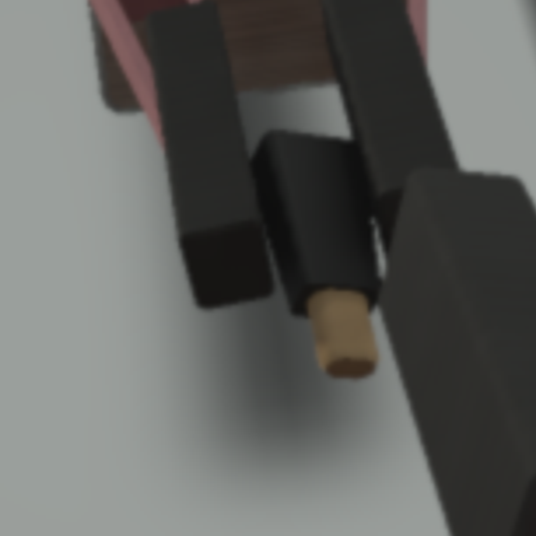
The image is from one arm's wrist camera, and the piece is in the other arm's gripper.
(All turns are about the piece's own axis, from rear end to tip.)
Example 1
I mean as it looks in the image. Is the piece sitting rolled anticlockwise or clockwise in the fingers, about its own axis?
clockwise
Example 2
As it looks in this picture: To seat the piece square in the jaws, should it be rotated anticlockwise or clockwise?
anticlockwise
